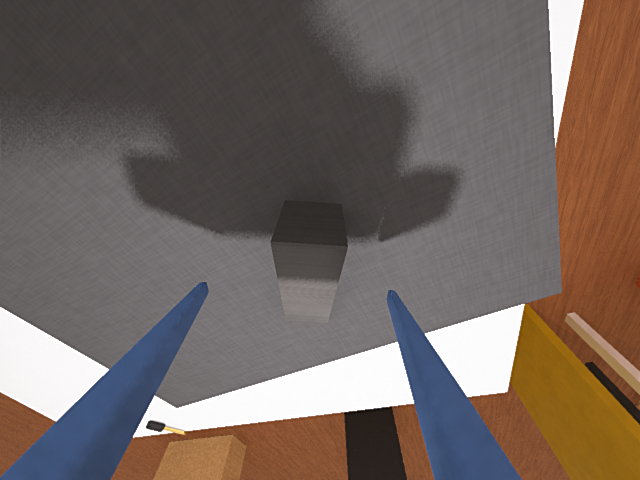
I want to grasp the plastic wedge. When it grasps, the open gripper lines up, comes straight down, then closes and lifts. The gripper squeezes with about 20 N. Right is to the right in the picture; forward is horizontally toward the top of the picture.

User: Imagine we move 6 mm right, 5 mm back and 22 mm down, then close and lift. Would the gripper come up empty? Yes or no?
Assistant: No

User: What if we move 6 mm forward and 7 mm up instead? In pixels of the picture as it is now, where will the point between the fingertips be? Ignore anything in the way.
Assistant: [295, 292]

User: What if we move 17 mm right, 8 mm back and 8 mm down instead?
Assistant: [328, 291]

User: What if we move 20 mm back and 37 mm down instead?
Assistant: [303, 275]

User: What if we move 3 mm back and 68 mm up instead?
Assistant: [279, 442]
